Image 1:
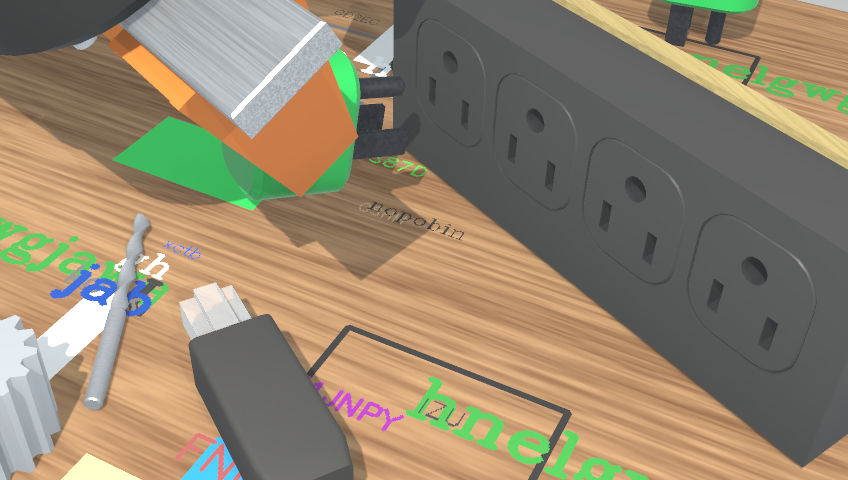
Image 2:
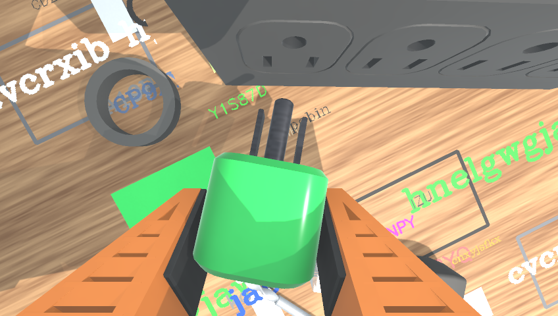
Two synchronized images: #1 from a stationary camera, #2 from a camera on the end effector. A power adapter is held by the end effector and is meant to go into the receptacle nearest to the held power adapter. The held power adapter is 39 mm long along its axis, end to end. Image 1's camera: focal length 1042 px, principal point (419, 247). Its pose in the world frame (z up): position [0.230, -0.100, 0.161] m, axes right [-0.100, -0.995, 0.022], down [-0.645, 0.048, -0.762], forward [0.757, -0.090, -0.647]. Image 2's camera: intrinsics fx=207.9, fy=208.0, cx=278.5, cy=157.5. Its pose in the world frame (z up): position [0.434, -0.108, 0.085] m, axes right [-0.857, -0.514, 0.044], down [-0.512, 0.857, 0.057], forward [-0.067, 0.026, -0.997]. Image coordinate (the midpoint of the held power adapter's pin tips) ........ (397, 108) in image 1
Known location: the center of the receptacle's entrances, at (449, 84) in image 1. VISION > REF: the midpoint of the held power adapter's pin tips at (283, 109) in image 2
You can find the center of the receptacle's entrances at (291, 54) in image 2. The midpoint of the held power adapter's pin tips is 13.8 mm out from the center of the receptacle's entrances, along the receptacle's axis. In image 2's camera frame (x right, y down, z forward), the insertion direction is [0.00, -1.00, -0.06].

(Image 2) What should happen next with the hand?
Tilt the power adapter's back end 10.0° right and 11.1° to the far side, pivoting on its tip. Turn it 2.5° clockwise, as seen from its back end. Move the power adapter 2 mm right and 3 mm to the near side. Then push it straight in.
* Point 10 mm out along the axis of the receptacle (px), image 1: (415, 97)
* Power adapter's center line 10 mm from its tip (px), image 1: (358, 111)
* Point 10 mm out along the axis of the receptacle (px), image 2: (291, 93)
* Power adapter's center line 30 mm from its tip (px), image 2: (262, 220)
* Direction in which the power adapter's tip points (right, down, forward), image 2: [0.18, -0.98, 0.13]
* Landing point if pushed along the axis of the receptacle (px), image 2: (283, 58)
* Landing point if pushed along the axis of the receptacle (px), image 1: (444, 91)
